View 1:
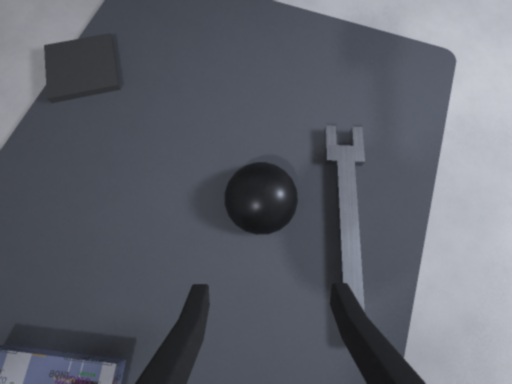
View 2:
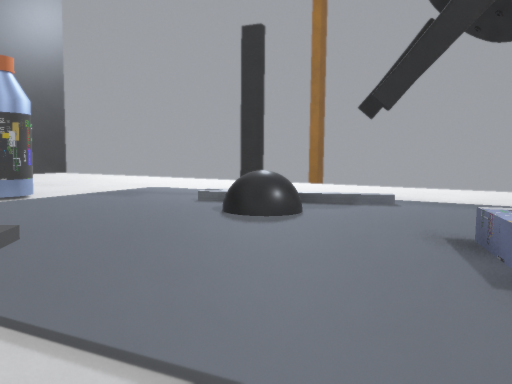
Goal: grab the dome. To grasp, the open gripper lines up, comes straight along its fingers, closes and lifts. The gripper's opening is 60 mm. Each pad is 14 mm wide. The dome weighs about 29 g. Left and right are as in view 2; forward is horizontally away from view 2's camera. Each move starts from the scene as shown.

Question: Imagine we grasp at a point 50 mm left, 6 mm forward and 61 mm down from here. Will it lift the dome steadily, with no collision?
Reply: No.

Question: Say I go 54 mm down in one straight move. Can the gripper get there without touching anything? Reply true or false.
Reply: true

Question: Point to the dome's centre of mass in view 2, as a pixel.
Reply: (262, 195)
